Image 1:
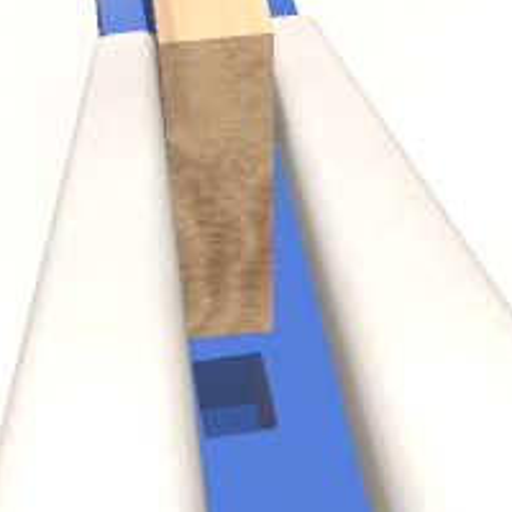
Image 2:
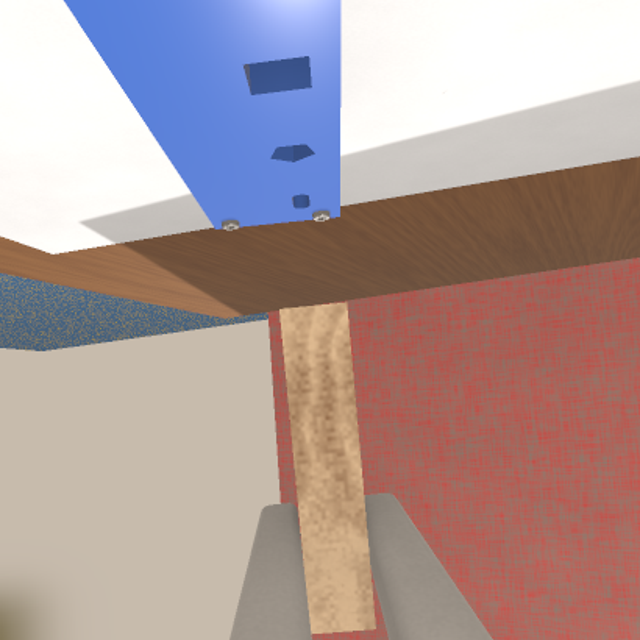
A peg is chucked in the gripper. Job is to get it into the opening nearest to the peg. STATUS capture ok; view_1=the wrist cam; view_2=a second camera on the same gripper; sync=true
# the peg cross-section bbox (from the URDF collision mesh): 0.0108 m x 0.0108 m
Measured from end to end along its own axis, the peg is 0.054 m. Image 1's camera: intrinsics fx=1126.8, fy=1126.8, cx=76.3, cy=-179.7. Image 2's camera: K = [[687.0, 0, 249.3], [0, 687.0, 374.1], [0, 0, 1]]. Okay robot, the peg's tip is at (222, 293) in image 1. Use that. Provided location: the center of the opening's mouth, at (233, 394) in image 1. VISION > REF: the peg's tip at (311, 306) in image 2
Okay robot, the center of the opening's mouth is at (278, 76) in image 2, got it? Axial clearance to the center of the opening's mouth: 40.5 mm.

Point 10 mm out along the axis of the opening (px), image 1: (235, 371)
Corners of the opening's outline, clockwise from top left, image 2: (242, 64), (309, 55), (311, 87), (251, 95)
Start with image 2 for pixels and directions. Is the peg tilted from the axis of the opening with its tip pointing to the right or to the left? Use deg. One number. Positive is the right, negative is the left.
-1
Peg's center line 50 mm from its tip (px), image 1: (210, 22)
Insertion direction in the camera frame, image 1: [0.07, 0.70, 0.71]
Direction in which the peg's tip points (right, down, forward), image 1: [0.10, 0.79, 0.61]
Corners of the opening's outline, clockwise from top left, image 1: (191, 362), (261, 351), (278, 428), (205, 439)
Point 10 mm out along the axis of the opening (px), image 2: (282, 132)
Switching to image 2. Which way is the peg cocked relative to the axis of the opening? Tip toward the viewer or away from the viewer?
Toward
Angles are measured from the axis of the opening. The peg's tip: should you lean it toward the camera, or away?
away
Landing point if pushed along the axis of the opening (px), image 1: (216, 400)
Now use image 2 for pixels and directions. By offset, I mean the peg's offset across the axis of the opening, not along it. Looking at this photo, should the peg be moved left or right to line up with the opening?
It should be moved left.
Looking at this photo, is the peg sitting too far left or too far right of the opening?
It's sitting too far right.
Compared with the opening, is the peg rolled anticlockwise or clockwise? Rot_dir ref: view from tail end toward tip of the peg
Clockwise
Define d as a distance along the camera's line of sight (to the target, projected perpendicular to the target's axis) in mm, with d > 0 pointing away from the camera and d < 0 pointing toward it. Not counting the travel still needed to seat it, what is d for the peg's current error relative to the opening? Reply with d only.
-0.6
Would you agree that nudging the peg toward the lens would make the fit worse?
Yes
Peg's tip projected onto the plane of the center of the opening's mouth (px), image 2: (294, 73)
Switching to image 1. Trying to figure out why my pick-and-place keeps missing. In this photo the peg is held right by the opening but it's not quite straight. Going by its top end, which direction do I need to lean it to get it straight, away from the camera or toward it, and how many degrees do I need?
Toward the camera, 7°
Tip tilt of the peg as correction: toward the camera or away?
As correction, the tip should be tilted 7° away from the camera.
